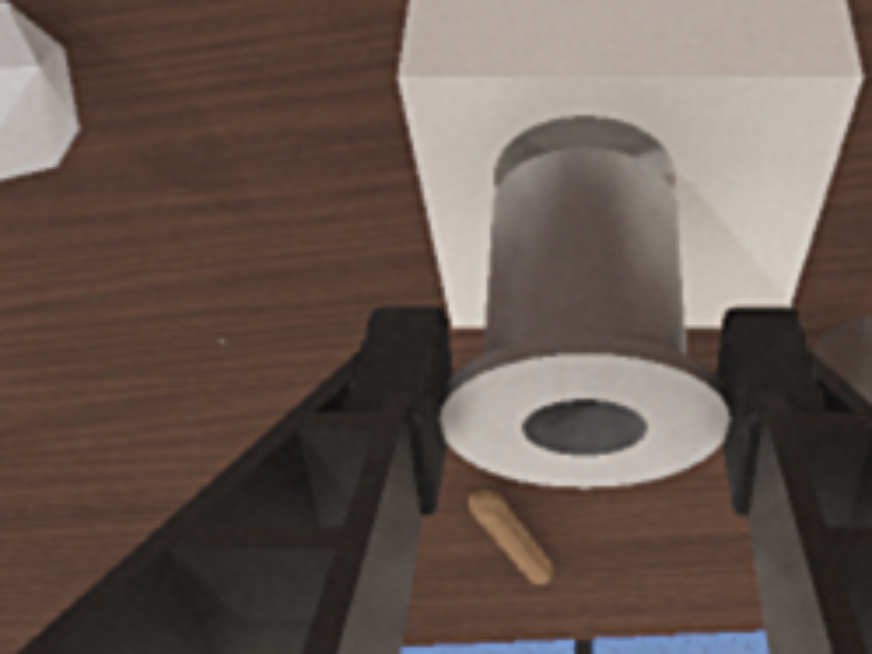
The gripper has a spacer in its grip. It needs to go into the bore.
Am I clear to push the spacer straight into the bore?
Yes. It's lined up and straight, so slide it straight in.
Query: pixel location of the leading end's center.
(584, 212)
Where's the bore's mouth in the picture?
(584, 182)
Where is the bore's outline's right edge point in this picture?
(675, 182)
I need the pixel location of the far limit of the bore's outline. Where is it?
(584, 238)
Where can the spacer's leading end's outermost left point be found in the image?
(492, 212)
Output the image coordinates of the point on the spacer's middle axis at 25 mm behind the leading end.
(584, 407)
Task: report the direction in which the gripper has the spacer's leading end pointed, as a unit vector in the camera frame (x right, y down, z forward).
[0.00, -0.84, 0.54]
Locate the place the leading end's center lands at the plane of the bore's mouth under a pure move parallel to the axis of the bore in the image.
(584, 181)
